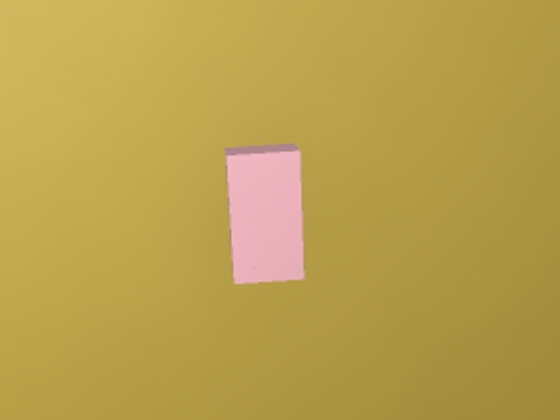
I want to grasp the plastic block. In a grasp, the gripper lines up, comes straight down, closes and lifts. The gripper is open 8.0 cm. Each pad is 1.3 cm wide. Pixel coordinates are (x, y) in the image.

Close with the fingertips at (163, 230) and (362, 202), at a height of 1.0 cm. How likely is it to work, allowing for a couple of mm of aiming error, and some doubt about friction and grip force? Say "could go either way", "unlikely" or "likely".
likely
